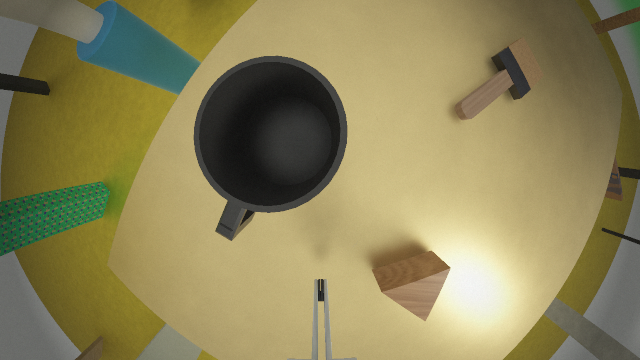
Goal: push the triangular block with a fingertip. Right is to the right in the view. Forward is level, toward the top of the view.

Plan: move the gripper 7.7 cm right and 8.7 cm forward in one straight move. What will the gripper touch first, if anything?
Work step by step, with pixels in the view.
Path of the gripper's tip: [320, 285] to [423, 176]
Height above the table: 3.1 cm to 3.1 cm
Nothing is in the way.
Answer: Nothing

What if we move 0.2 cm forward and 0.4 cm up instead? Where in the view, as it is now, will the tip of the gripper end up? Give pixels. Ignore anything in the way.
[320, 285]

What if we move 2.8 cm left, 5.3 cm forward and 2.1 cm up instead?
[277, 233]

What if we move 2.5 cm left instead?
[290, 284]

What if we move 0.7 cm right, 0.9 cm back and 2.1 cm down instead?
[328, 280]
